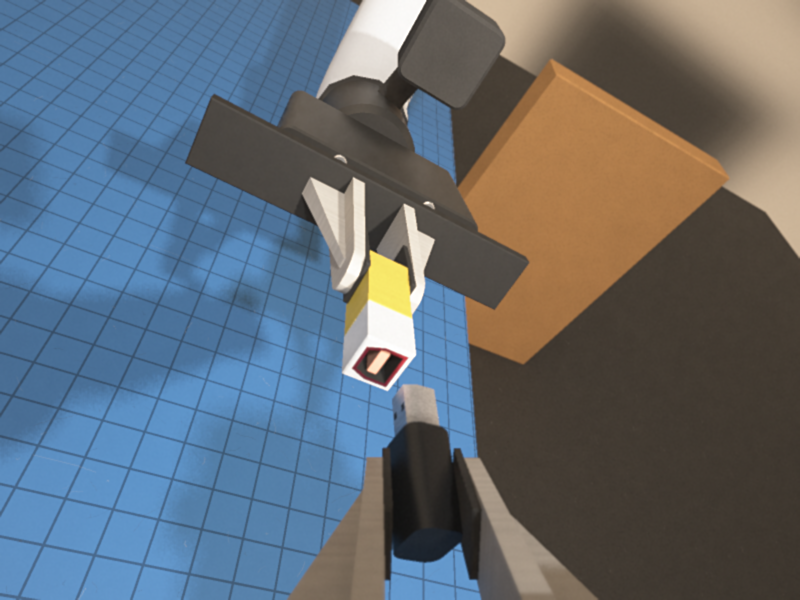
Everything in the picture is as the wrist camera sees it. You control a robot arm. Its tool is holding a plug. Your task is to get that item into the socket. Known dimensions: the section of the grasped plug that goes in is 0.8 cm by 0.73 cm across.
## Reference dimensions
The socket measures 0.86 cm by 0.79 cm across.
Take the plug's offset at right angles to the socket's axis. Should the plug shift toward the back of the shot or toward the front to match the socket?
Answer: Toward the front

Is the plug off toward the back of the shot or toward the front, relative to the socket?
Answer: Toward the back

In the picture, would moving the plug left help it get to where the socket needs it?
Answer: Yes

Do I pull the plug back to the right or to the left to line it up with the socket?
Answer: left

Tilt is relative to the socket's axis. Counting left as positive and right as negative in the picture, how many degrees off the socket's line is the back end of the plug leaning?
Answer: -1.7°

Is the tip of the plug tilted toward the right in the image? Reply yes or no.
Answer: no

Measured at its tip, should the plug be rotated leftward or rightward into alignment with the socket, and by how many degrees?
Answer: Rightward, 1.7°

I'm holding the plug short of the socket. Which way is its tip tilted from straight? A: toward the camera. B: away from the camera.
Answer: A
